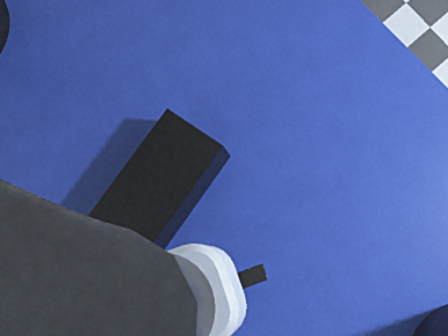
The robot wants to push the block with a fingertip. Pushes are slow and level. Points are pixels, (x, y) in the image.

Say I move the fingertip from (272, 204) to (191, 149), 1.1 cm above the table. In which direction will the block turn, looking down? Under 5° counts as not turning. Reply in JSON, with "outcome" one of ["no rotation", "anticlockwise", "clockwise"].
{"outcome": "anticlockwise"}
